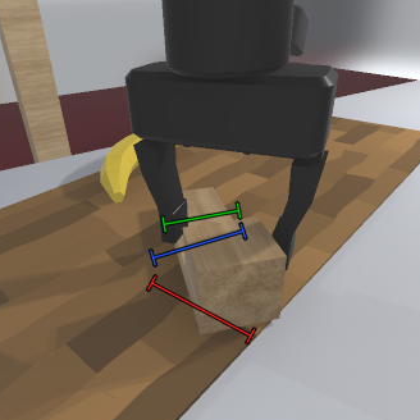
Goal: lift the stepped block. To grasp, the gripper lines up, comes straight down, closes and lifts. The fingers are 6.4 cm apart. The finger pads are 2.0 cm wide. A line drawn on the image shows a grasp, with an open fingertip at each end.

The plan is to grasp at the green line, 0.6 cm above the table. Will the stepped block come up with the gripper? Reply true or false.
true
